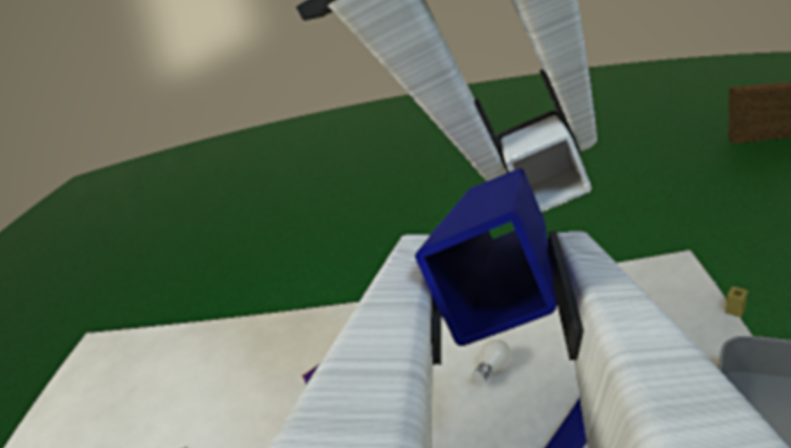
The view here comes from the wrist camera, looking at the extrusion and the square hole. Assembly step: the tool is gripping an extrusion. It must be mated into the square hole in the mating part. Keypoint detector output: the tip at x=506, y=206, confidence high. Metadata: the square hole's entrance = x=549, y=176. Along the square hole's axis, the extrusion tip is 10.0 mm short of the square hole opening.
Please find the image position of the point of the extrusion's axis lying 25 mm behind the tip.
x=502, y=220

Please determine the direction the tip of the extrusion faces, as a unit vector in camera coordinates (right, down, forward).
[0.14, -0.22, 0.97]

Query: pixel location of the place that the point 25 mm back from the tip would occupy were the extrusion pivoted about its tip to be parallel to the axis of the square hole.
x=515, y=246

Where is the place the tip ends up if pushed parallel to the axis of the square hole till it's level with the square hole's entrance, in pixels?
x=503, y=193

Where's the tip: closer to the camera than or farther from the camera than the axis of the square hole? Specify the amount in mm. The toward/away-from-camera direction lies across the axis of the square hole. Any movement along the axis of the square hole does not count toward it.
1 mm farther

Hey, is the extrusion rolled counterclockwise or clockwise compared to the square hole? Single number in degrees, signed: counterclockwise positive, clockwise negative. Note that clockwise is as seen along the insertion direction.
-0.7

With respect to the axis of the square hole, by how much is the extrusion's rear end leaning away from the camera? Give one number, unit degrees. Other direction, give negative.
-19.5

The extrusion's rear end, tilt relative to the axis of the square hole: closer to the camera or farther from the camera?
Closer

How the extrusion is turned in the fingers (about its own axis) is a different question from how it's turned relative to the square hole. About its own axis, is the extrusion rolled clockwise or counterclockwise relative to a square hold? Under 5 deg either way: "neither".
Counterclockwise
